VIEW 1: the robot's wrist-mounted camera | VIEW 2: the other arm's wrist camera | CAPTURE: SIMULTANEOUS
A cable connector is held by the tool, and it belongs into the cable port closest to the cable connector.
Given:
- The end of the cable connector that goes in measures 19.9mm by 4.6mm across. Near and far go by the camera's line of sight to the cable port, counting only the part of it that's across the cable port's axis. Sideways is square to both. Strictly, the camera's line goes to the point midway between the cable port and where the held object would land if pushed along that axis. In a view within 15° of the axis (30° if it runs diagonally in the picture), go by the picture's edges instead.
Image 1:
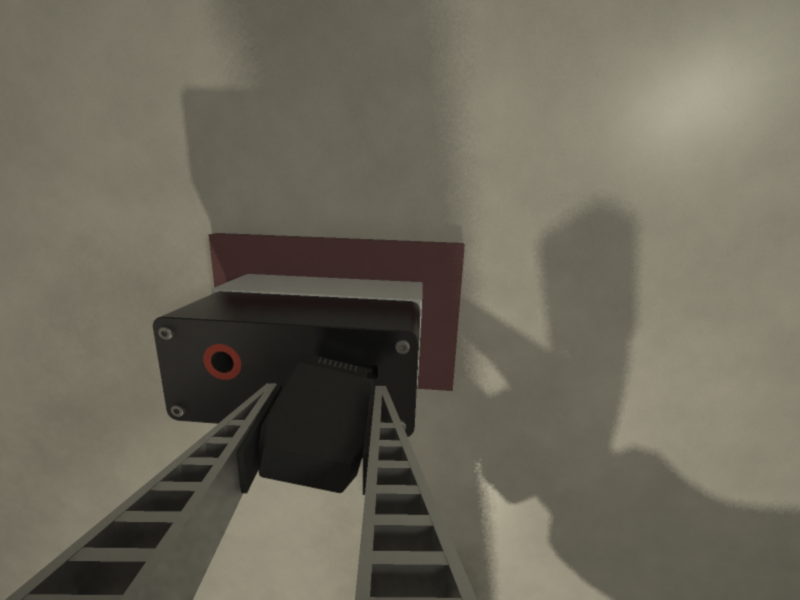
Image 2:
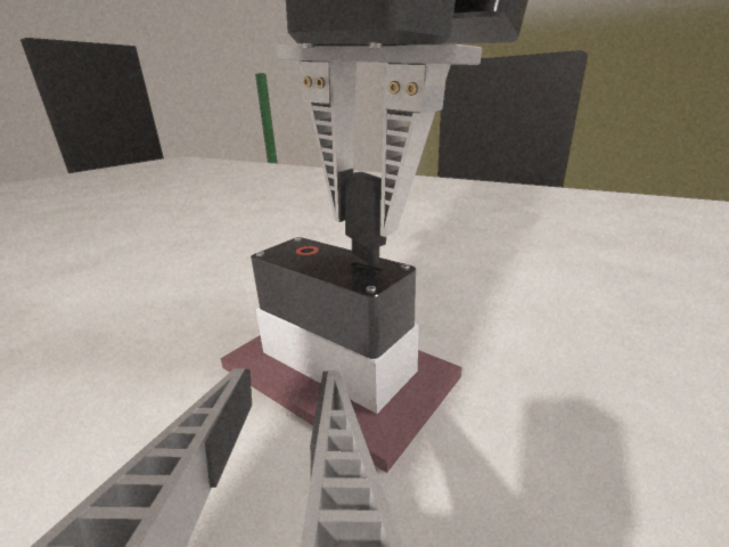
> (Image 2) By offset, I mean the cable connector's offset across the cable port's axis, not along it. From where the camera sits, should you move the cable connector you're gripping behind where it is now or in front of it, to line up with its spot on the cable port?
In front

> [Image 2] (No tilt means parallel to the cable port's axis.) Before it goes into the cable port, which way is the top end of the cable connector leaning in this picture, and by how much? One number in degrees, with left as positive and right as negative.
-3.2°

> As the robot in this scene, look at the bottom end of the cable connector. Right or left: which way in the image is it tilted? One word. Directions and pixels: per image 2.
left

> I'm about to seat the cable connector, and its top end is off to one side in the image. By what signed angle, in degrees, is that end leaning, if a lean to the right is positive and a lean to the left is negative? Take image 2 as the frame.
3.2°

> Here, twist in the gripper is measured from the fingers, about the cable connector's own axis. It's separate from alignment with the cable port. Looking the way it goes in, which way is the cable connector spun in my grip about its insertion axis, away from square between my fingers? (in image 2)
Clockwise

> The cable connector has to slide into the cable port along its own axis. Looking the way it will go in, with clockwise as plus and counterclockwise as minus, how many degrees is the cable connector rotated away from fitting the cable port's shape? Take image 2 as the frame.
+13.6°

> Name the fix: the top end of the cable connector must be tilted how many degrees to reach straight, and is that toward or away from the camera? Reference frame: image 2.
4.1 degrees away from the camera

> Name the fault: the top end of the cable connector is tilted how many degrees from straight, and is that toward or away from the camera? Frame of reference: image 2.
4.1 degrees toward the camera

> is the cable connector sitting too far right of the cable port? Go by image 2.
no

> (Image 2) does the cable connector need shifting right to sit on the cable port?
yes
